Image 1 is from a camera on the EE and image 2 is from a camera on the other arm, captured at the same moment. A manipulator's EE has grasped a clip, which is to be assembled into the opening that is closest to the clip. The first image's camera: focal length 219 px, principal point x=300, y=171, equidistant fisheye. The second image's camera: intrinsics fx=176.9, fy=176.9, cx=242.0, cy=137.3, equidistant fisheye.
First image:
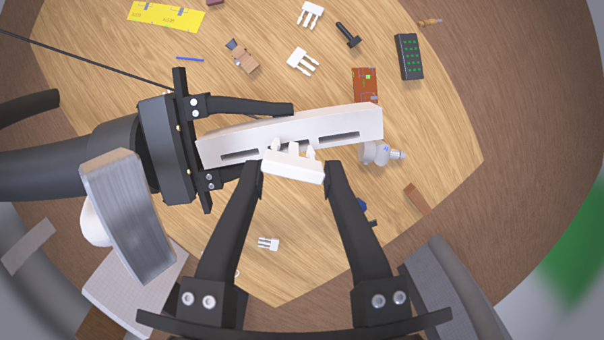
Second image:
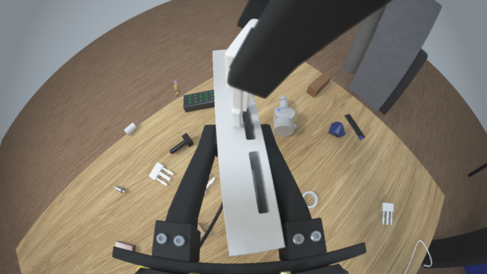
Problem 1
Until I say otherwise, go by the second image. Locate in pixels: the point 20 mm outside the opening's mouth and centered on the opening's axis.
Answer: x=249, y=89
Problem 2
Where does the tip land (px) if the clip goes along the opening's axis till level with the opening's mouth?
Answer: x=243, y=111
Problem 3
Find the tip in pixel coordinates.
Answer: x=243, y=107
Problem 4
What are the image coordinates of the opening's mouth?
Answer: x=247, y=116
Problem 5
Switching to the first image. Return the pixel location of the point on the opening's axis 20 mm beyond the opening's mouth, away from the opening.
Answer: x=287, y=157
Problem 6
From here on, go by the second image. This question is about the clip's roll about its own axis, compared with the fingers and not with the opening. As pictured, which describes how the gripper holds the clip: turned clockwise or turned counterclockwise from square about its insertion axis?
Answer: It's held turned clockwise from square.
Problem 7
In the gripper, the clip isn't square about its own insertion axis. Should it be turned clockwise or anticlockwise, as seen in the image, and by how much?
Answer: anticlockwise, 14.2°
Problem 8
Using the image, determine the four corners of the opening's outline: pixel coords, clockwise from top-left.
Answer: x=238, y=96, x=247, y=96, x=256, y=139, x=246, y=140
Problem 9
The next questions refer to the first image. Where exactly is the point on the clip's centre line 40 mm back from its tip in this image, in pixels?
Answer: x=293, y=170
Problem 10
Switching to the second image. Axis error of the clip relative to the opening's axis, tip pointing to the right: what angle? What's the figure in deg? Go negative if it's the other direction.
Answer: 0.0
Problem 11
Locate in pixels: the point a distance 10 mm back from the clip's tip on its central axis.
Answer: x=244, y=94
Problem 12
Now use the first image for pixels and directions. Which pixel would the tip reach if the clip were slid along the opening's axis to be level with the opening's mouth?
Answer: x=293, y=143
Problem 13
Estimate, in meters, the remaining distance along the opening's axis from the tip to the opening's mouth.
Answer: 0.003 m
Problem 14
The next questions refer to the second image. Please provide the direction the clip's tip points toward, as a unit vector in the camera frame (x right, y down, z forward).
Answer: [-0.04, 0.50, 0.86]
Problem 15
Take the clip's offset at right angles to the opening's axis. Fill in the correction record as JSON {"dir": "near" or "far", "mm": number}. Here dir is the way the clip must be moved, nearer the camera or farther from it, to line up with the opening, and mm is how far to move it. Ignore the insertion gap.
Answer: {"dir": "near", "mm": 3}
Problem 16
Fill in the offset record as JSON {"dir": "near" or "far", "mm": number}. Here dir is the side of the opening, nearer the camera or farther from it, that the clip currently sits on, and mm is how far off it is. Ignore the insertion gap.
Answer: {"dir": "far", "mm": 3}
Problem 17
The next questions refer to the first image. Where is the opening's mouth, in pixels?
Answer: x=288, y=145
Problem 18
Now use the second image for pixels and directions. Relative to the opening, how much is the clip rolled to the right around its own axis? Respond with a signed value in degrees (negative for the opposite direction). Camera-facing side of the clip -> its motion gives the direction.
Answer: -24.8
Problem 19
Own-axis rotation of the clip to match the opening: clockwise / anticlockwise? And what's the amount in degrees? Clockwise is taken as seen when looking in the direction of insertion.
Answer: Anticlockwise, 24.8 degrees
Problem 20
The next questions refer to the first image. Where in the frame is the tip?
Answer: x=293, y=144
